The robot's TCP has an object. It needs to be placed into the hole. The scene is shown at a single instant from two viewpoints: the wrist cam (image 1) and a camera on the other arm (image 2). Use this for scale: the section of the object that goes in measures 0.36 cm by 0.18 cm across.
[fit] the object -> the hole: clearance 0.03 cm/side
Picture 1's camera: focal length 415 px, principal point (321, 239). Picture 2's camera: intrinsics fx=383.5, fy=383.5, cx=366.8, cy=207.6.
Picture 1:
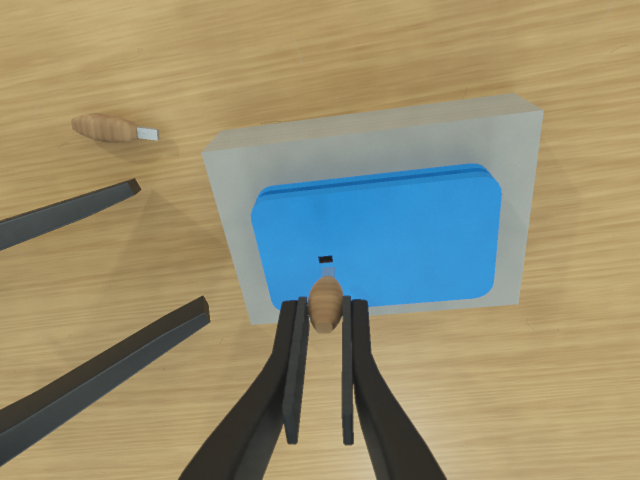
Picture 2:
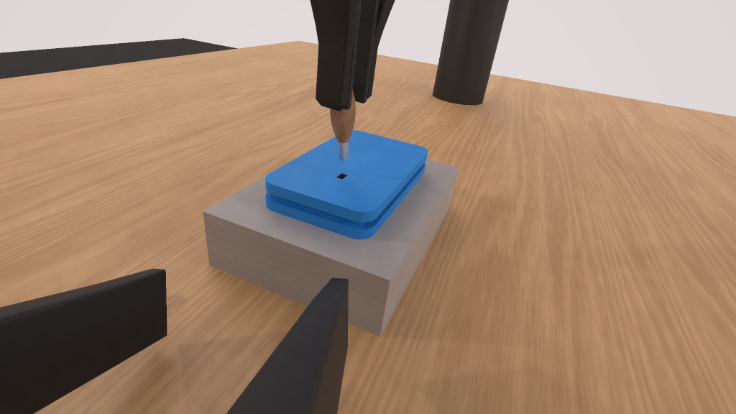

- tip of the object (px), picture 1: (328, 269)
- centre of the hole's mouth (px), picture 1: (325, 259)
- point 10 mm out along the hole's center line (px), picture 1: (324, 278)
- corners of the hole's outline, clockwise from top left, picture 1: (318, 257), (331, 255), (332, 262), (319, 263)
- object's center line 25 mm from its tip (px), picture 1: (324, 319)
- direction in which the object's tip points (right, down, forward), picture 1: [0.06, -0.42, 0.91]
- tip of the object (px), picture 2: (343, 159)
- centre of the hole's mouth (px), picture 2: (341, 176)
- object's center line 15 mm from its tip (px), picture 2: (343, 117)
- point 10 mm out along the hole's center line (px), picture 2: (344, 150)
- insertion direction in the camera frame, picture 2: [-0.11, 0.86, 0.49]
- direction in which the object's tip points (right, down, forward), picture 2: [-0.01, 0.89, 0.46]
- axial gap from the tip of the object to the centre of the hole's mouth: 6.3 mm
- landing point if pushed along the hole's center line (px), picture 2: (342, 174)
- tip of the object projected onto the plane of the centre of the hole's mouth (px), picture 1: (329, 258)
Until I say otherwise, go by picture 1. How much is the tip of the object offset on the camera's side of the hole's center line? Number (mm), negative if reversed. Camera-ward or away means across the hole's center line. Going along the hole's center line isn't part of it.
0.6
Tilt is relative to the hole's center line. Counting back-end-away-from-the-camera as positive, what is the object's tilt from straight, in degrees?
-6 degrees
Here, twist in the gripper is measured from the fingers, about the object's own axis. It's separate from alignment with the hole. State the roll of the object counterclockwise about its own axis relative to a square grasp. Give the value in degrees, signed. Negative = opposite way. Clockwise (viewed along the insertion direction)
0
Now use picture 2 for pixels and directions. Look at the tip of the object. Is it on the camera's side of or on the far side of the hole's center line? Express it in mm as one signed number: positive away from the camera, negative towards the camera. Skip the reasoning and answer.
1.3
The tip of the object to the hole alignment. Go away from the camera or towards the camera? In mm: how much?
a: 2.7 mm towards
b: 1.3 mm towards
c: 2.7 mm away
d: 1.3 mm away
b
